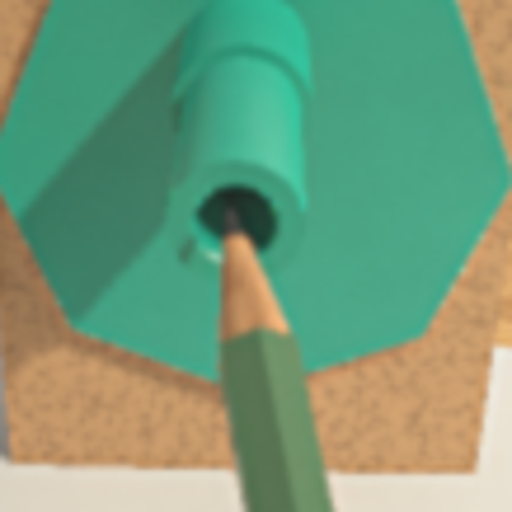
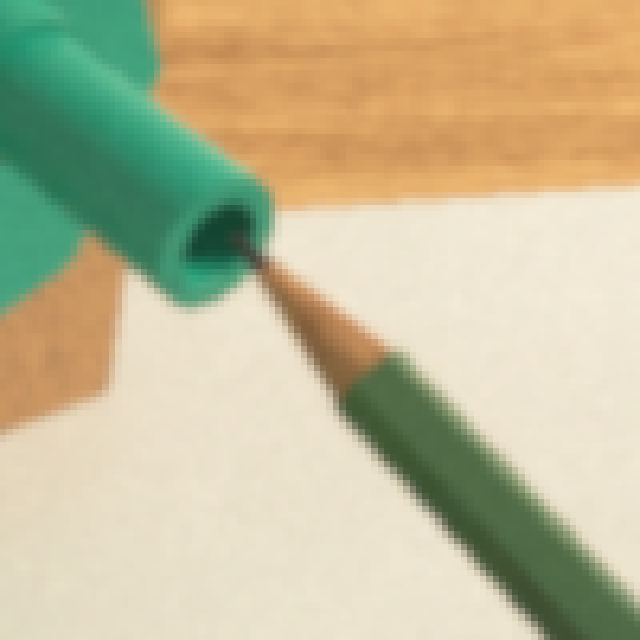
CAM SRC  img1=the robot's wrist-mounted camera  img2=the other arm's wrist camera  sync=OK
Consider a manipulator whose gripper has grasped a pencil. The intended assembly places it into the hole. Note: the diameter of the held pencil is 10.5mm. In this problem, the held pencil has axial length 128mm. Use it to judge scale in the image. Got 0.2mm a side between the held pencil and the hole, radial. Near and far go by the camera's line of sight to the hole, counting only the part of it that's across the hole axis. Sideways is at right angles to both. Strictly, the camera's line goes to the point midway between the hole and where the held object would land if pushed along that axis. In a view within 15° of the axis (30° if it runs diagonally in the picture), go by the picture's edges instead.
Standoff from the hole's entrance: 3.0 mm

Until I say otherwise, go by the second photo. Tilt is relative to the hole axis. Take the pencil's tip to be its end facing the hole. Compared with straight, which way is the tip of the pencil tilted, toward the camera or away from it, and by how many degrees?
Toward the camera, 23°
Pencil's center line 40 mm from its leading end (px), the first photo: (283, 486)
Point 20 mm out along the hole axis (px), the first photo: (231, 302)
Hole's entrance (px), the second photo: (218, 244)
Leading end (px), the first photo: (228, 211)
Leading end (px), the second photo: (234, 235)
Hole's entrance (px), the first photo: (235, 224)

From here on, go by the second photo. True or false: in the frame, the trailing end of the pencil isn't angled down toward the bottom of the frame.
False
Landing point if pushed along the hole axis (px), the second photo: (217, 222)
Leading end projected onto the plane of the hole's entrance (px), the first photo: (229, 201)
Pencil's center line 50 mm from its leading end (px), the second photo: (549, 575)
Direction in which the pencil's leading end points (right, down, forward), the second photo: [-0.63, -0.69, 0.36]

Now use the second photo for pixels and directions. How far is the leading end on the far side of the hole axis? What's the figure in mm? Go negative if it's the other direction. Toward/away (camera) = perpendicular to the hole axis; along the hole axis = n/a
-2.9

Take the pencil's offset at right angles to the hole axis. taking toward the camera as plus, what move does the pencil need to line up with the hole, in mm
-2.9 mm
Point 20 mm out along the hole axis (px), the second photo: (335, 336)

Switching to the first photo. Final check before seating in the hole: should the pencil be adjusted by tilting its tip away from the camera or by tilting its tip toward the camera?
It should be adjusted by tilting its tip 22° away from the camera.

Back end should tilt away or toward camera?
toward
